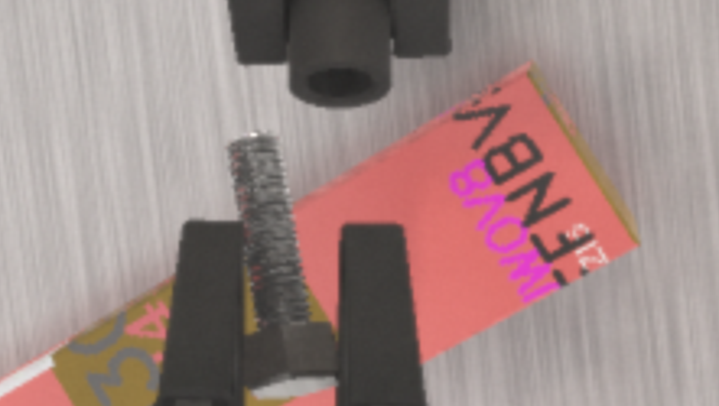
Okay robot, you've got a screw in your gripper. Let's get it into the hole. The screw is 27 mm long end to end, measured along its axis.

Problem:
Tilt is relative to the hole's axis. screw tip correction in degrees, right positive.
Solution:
10
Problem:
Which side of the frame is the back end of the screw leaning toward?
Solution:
Right
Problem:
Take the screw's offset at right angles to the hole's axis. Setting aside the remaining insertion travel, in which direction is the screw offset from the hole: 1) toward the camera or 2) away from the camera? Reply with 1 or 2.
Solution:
1
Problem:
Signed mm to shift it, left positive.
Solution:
-9 mm
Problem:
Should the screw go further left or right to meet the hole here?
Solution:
right
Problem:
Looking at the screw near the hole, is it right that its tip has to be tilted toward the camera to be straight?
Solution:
No
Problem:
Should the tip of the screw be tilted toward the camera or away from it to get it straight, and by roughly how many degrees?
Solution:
Away from the camera, 5°
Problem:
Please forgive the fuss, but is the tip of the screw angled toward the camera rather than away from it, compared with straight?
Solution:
Yes
